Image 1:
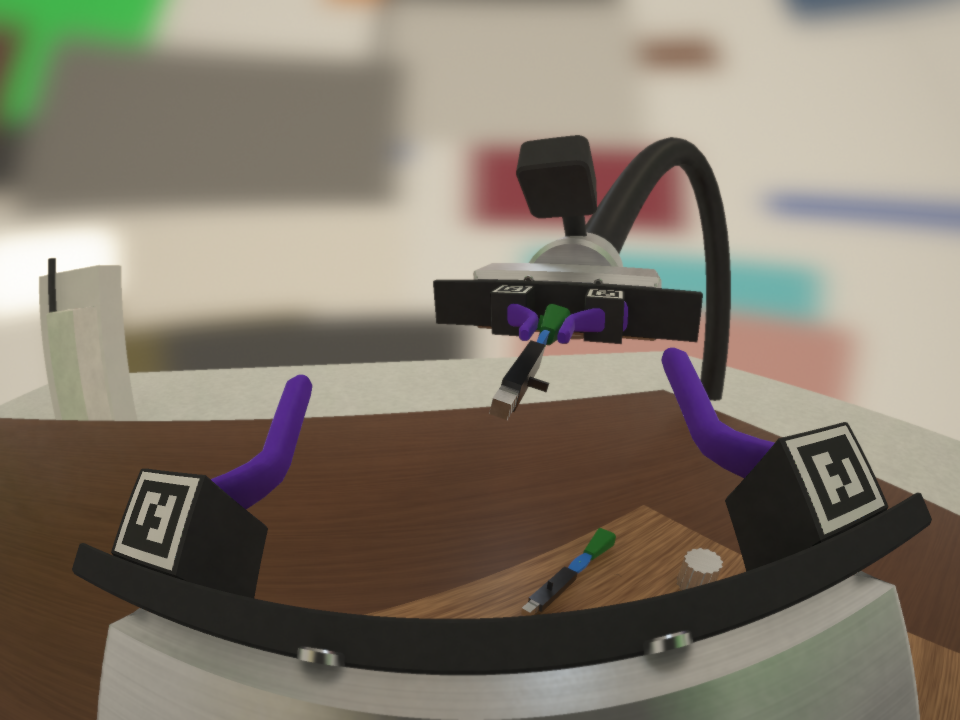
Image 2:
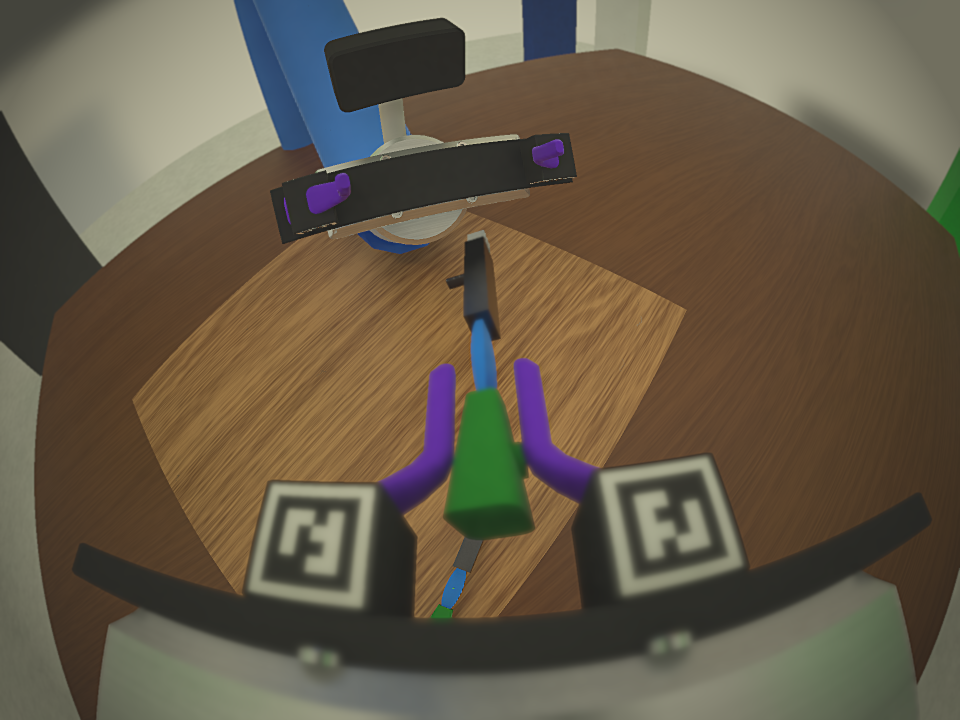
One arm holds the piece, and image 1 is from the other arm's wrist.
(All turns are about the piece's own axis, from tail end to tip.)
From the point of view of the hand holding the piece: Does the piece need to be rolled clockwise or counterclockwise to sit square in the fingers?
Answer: clockwise
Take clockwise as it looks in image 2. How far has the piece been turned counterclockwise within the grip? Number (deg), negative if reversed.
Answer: 14
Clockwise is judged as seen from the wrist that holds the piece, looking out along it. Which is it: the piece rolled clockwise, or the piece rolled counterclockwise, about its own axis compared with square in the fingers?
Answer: counterclockwise
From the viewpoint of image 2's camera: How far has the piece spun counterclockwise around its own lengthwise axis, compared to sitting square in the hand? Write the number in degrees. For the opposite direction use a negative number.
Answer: 14
